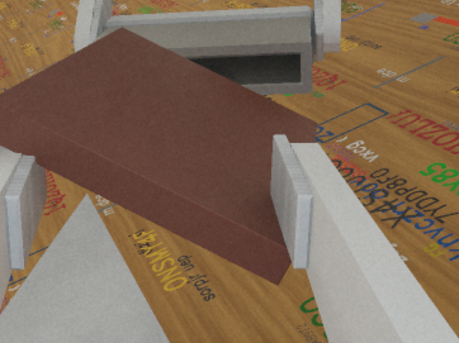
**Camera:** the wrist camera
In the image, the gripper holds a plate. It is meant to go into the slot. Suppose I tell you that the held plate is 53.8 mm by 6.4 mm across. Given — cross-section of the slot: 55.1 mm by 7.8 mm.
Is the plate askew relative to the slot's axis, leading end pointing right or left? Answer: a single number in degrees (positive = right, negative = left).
+5
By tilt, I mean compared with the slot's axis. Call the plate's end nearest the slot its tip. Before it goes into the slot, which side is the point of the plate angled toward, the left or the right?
It's angled toward the right.
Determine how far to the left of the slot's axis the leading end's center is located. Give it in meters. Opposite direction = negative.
-0.006
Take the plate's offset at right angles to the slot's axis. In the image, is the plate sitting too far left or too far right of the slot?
Right
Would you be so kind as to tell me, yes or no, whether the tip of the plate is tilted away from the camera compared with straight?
Yes
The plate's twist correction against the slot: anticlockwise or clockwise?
The twist correction is anticlockwise.
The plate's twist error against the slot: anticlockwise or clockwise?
The twist error is clockwise.
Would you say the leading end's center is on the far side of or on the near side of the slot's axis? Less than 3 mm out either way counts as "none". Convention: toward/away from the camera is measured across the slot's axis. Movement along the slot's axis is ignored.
none
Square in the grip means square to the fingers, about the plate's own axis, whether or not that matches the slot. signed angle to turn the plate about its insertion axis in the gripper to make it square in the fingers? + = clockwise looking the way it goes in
-24°
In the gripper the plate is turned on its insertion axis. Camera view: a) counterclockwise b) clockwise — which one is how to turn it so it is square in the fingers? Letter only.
a
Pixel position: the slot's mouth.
[194, 72]
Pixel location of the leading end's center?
[213, 85]
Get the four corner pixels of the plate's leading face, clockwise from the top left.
[122, 26], [317, 122], [305, 145], [112, 49]
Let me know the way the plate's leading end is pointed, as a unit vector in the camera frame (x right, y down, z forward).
[0.22, -0.30, 0.93]
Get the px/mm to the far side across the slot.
3.7
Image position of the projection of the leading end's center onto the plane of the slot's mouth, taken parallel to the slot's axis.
[217, 72]
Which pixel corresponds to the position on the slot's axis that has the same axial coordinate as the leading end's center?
[188, 85]
